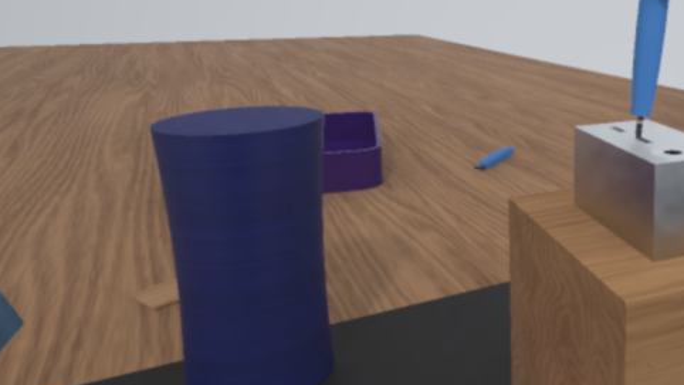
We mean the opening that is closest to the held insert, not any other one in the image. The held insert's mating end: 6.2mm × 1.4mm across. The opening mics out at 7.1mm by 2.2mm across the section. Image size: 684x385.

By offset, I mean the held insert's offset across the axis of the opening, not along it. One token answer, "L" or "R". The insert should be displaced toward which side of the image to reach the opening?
R

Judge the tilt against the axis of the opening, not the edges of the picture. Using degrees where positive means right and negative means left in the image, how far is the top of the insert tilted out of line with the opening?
6°

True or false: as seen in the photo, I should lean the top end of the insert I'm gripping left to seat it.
True

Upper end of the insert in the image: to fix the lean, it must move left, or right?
left
